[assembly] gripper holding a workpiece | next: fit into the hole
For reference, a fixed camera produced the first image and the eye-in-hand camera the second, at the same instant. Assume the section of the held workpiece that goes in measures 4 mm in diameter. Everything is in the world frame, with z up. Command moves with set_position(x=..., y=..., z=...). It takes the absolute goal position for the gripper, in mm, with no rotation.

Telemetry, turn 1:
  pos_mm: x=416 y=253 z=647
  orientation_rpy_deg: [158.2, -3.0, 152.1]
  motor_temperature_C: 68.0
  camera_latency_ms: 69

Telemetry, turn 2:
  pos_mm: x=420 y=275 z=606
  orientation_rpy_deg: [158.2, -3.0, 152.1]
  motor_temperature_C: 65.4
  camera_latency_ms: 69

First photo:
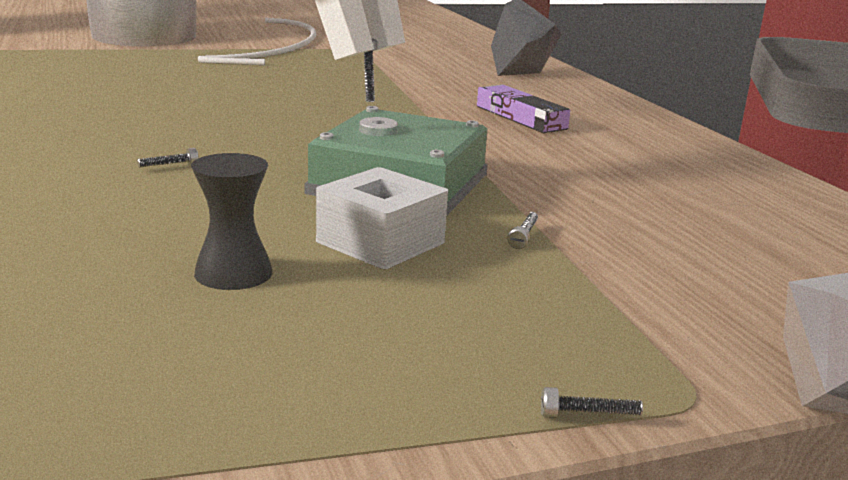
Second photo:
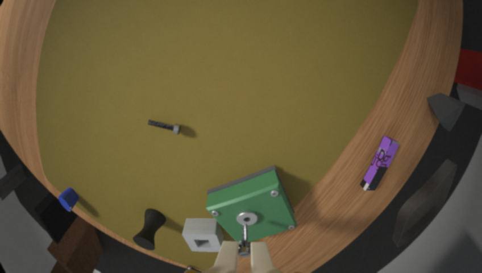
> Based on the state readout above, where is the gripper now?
x=420 y=275 z=606

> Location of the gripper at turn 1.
x=416 y=253 z=647
